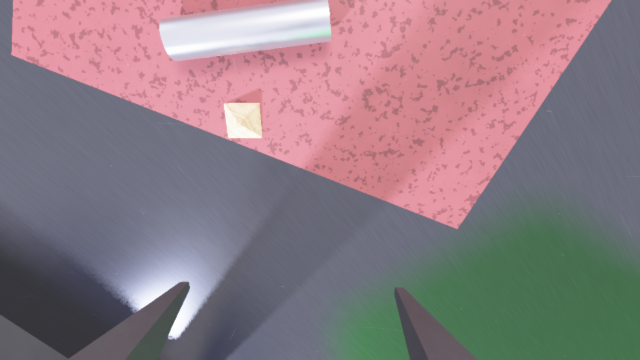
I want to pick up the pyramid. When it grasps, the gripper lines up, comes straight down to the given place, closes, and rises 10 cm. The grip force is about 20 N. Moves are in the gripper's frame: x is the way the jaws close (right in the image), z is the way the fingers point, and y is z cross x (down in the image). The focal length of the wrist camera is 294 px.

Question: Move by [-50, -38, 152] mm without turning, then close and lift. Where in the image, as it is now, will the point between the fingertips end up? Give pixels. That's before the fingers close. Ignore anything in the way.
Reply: [251, 130]

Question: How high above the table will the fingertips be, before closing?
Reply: 24 mm

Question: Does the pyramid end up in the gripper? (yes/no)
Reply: no
